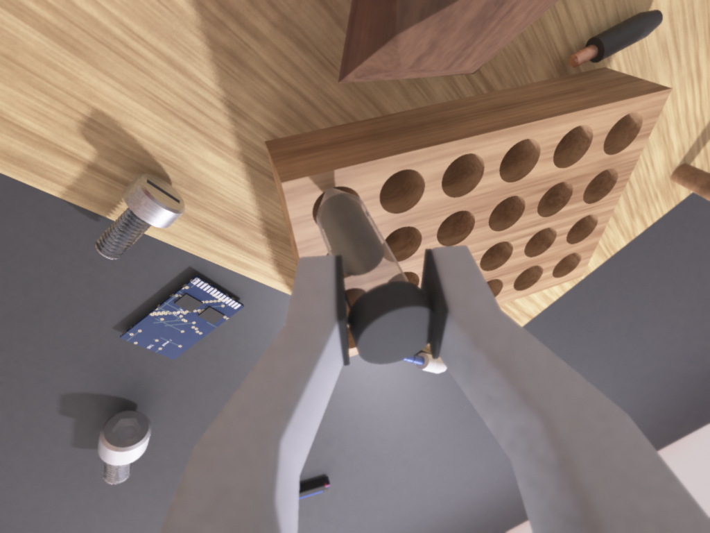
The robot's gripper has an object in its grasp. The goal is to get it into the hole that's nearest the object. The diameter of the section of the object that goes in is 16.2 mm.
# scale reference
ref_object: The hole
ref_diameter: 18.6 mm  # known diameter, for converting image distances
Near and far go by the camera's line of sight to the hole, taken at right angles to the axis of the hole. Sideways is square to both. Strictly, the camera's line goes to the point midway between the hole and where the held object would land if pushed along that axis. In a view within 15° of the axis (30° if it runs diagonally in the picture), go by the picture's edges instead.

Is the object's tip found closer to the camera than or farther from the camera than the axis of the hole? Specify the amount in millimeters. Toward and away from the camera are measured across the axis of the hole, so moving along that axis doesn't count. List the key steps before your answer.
Leading end at [330, 192], hole at [337, 209]
Gap along the axis ≈ 0.2 mm
Pushed straight in, it lands at [330, 192]
Its miss has a component of 18.2 px closer to the camera
Scale that way ≈ 2.36 px/mm
Offset = 18.2 / 2.36 = 7.7 mm
So: 7.7 mm closer
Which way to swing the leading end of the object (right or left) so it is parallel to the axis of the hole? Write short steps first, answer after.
Leading end at [330, 192]
50 mm back along its center line: [378, 293]
If it were straight, that would be at [386, 290]
The difference has a component of 9.0 px left
At about 4.0 px/mm, that's 9.0 / 4.0 = 2.2 mm
Its rear end leans asin(2.2 / 50) = 3° that way, so its leading end points right
So: Left
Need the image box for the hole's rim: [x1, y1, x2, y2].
[312, 186, 361, 230]
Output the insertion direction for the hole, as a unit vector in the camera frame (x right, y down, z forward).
[-0.33, -0.63, 0.70]
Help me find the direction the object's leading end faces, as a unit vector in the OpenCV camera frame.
[-0.28, -0.64, 0.71]
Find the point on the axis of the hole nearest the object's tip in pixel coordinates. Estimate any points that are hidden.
[337, 209]
